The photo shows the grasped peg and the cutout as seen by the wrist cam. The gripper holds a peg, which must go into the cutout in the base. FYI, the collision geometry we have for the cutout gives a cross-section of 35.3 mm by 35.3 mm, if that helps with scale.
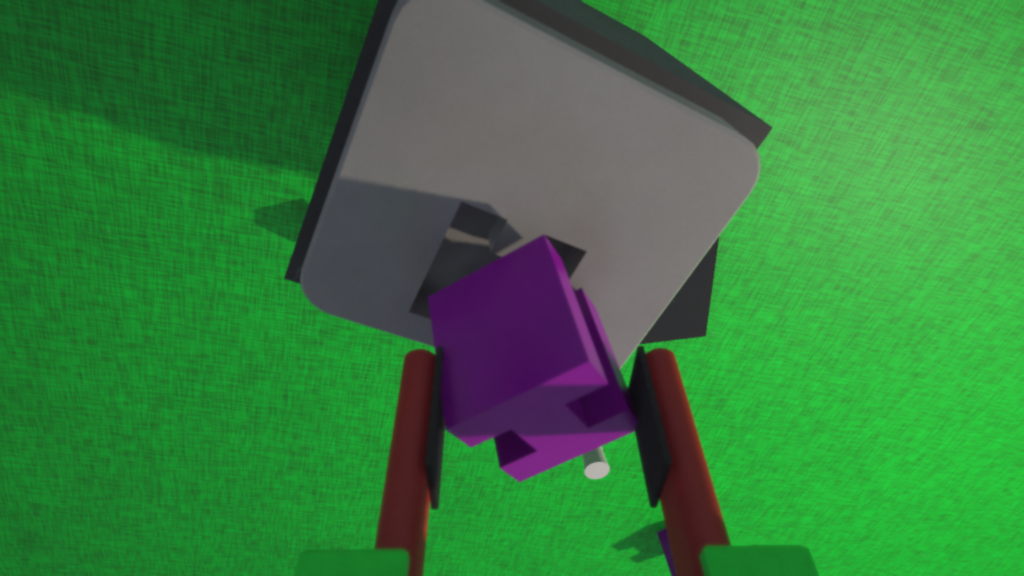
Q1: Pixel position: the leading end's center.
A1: (515, 302)
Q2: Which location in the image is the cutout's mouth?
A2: (496, 282)
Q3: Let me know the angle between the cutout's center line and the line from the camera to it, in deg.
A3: 33
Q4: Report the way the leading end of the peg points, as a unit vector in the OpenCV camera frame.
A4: [-0.19, -0.70, 0.69]
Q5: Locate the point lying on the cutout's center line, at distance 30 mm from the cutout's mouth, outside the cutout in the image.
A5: (506, 355)
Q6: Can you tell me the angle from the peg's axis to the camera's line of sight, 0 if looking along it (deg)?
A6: 48
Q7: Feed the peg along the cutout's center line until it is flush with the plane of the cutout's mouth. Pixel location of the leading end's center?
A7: (514, 293)
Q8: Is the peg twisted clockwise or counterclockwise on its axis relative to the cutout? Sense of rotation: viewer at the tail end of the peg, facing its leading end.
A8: clockwise
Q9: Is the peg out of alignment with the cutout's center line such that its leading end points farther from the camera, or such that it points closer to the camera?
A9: closer
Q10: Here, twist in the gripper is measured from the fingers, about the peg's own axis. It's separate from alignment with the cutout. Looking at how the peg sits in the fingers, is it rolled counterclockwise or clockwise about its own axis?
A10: counterclockwise
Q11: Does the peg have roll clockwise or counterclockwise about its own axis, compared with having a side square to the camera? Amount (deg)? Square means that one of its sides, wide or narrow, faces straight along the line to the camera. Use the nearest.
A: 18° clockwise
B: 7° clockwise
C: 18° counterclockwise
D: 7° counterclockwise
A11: C
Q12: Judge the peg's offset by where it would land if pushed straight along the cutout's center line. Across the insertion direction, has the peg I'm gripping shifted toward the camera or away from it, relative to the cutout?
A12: It has shifted away from the camera.
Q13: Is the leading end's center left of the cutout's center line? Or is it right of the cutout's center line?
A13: right
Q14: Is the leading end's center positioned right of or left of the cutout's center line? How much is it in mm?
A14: 4 mm right
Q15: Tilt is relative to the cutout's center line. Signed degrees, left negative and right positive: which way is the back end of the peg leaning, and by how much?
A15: +4°
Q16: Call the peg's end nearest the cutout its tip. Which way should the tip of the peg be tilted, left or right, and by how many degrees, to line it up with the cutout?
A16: Right, 4 degrees
